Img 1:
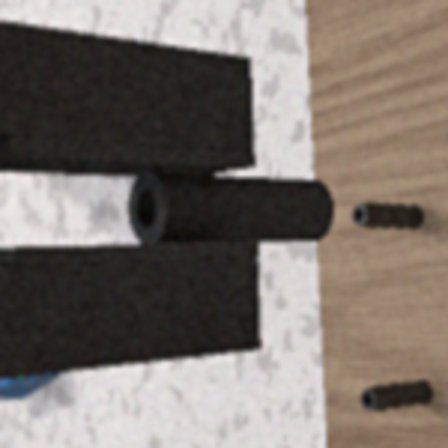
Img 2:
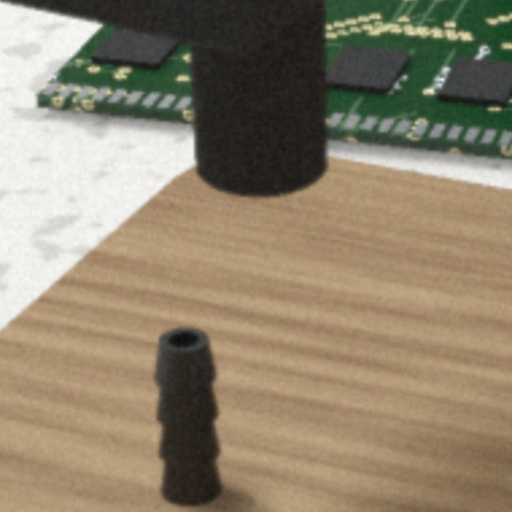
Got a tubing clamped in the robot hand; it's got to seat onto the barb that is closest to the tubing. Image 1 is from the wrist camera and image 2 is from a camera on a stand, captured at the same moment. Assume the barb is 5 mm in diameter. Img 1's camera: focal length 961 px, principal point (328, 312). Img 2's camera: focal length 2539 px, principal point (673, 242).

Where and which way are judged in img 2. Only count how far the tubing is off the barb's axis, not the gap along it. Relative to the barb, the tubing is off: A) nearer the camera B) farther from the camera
A

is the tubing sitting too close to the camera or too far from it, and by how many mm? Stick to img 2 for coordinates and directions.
too close to the camera, 4.2 mm

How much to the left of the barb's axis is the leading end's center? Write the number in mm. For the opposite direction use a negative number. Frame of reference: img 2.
-6.5

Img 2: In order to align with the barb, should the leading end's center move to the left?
Yes

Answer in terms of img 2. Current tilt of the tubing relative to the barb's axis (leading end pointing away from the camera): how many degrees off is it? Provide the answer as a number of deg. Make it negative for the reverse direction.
2
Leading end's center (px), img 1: (314, 210)
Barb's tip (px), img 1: (358, 214)
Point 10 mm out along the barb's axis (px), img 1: (315, 212)
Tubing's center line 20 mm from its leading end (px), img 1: (209, 209)
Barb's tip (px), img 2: (183, 339)
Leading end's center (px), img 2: (261, 168)
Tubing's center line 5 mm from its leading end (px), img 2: (260, 108)
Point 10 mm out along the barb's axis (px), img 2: (177, 226)
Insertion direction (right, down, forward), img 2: [-0.04, 0.89, 0.46]
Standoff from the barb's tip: 16.8 mm
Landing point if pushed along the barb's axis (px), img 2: (268, 362)
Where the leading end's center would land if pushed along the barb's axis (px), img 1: (390, 214)

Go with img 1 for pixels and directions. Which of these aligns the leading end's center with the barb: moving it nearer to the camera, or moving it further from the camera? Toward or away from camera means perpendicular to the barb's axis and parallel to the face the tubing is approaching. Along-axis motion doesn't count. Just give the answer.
Further

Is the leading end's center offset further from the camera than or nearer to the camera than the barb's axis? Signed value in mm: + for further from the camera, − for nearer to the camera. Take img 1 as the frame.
-7.7
